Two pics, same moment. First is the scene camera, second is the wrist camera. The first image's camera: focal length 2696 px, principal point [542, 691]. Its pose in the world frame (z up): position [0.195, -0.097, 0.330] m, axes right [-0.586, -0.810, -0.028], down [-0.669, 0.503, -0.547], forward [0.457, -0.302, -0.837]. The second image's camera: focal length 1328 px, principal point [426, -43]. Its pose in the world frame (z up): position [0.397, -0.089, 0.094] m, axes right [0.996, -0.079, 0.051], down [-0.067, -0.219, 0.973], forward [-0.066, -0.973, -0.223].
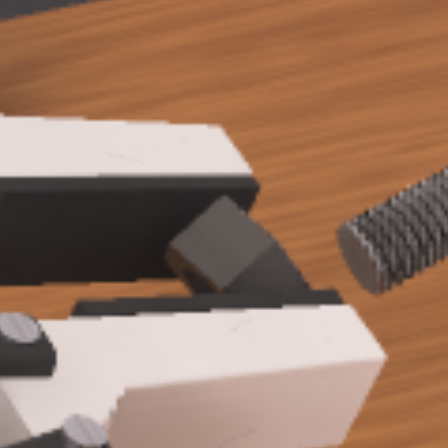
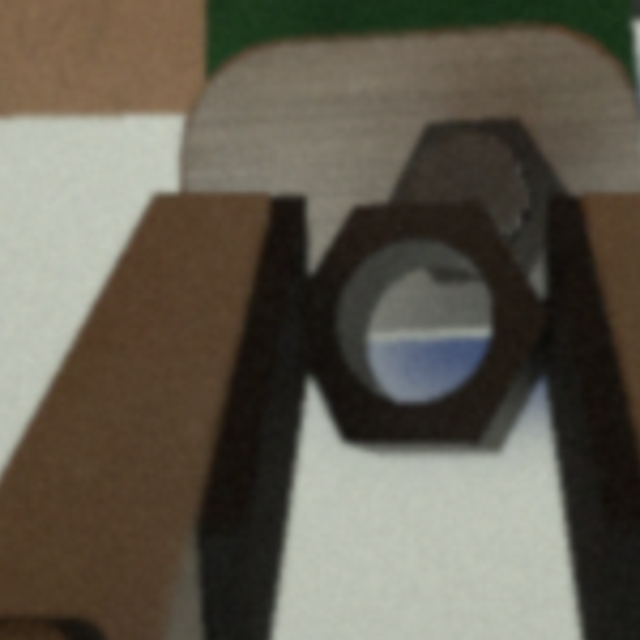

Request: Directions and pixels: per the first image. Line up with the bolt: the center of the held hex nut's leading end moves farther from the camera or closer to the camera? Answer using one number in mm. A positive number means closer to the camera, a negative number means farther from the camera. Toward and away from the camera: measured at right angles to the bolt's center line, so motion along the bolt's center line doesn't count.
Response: -10

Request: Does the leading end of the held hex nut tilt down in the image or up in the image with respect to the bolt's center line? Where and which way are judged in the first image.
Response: up

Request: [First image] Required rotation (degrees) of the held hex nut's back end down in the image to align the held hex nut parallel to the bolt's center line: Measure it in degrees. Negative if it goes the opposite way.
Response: -13

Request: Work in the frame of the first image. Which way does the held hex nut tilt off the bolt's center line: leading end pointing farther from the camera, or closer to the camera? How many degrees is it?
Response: closer, 5°

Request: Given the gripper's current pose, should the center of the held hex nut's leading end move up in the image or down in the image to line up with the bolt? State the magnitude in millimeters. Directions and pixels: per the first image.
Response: down, 6 mm

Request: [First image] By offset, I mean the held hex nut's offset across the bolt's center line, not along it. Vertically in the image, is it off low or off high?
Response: High
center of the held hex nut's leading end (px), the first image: [268, 254]
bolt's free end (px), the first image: [358, 261]
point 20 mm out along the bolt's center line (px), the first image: [217, 338]
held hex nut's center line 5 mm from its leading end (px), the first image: [237, 283]
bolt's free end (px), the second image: [466, 189]
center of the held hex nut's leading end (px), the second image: [438, 338]
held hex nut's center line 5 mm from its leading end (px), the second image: [424, 327]
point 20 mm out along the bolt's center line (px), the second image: [452, 174]
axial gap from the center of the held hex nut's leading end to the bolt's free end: 13 mm
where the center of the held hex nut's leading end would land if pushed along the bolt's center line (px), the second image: [449, 329]
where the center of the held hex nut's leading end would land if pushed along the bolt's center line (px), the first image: [360, 205]

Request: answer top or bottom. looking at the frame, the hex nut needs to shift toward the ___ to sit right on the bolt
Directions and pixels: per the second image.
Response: top
